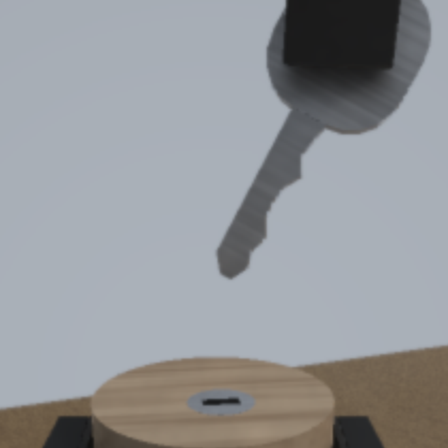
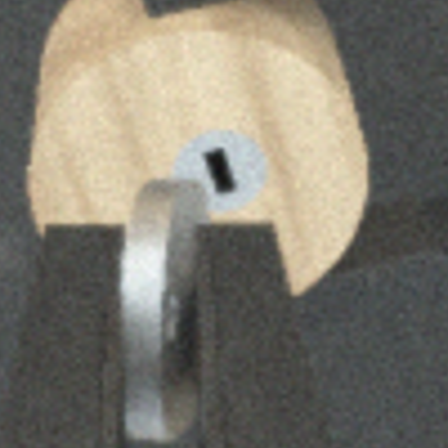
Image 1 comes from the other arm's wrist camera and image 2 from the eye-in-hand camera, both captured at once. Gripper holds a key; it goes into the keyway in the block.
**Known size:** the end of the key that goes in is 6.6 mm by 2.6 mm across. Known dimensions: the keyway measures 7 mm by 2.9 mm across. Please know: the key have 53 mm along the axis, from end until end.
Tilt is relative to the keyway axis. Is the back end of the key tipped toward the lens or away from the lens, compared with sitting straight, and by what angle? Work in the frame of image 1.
Away from the lens, 8.6°
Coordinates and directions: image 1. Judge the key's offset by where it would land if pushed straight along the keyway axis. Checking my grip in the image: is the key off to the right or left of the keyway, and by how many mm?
Right, 0.9 mm
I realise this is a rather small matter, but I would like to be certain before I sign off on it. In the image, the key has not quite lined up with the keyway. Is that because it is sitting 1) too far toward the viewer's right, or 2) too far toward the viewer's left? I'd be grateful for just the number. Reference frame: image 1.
1
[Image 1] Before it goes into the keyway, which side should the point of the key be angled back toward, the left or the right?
It should be angled back toward the right.
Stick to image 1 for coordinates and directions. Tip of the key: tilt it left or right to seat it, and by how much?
Right by 28.6°
